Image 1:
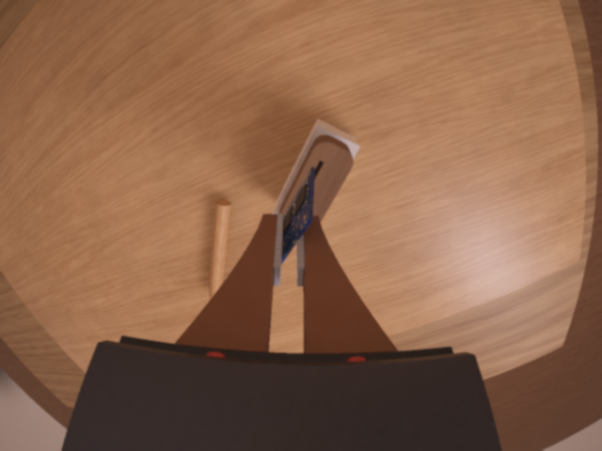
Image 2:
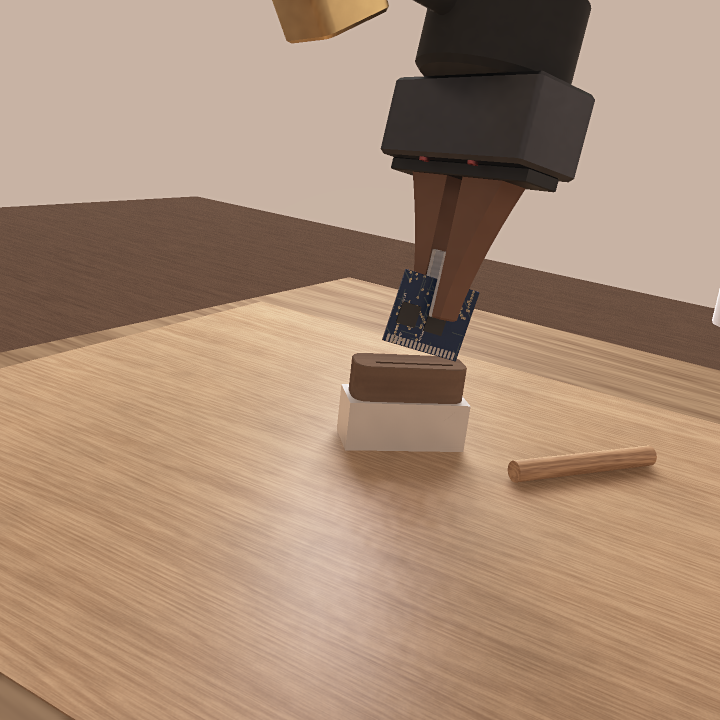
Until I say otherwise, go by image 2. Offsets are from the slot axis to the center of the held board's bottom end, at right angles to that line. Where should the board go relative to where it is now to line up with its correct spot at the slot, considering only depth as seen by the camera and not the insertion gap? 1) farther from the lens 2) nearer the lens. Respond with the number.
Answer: 1
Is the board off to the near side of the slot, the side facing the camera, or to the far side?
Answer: near
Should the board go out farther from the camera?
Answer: Yes
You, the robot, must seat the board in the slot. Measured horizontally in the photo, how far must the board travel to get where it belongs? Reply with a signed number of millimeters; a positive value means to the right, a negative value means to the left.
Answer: -1.3 mm
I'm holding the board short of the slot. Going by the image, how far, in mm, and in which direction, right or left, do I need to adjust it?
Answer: 1.3 mm, left
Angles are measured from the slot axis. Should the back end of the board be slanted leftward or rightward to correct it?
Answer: It should be slanted leftward.
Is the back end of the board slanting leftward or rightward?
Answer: It slants rightward.
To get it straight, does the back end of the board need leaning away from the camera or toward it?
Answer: Toward the camera
